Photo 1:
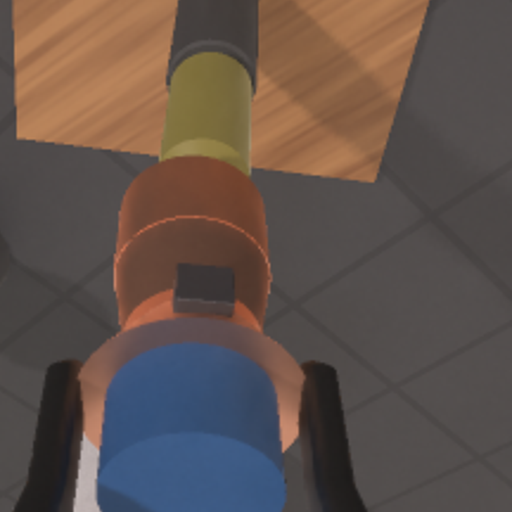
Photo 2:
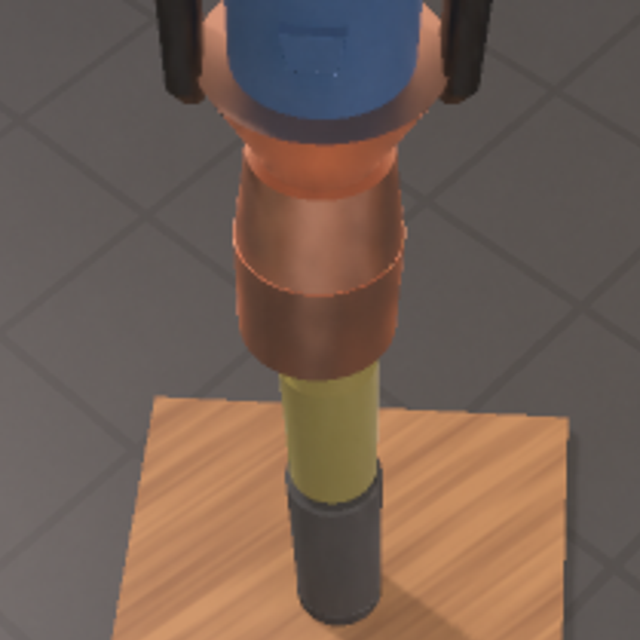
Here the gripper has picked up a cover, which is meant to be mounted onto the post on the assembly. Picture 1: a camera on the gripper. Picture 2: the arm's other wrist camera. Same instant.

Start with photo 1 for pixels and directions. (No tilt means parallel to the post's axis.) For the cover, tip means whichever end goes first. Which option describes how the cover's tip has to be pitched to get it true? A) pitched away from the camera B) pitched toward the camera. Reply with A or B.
B
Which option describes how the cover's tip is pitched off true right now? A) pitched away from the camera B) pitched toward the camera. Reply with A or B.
A
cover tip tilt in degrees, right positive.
-3
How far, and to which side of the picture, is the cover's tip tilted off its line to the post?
3° to the left
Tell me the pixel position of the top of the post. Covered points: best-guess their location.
[202, 186]
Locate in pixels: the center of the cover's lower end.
[192, 217]
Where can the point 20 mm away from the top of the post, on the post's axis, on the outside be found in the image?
[194, 275]
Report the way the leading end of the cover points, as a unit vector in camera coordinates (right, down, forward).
[0.01, -0.66, 0.75]
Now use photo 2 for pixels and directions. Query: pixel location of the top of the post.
[327, 347]
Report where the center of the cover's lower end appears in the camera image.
[317, 320]
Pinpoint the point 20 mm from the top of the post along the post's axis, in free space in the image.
[321, 235]
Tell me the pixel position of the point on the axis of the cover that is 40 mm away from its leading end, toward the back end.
[322, 28]
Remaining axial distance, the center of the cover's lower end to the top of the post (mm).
6.3 mm
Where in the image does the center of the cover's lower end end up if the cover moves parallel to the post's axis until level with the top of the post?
[319, 352]
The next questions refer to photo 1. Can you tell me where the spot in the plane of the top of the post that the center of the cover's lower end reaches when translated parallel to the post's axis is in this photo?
[195, 191]
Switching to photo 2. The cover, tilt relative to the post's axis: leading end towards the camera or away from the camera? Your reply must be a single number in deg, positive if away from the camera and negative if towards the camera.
-3
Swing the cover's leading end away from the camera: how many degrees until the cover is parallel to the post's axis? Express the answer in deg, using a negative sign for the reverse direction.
3
